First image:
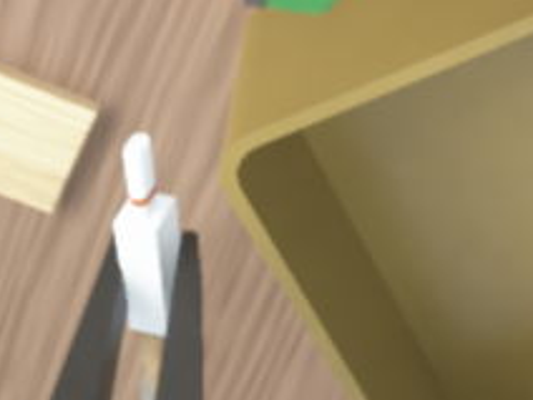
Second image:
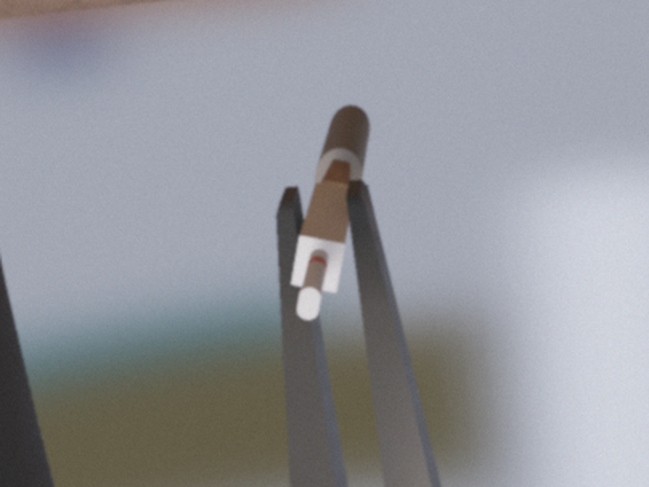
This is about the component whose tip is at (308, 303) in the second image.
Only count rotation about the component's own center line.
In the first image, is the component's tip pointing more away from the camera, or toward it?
Toward
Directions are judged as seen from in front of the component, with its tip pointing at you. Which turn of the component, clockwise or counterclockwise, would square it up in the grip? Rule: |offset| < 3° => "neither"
Counterclockwise
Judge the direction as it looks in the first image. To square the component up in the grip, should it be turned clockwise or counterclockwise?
Counterclockwise
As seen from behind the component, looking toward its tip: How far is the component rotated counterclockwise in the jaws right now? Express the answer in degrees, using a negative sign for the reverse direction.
17
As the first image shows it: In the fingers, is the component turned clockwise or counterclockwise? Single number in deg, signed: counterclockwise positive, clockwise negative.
-17
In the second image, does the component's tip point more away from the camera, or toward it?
Toward
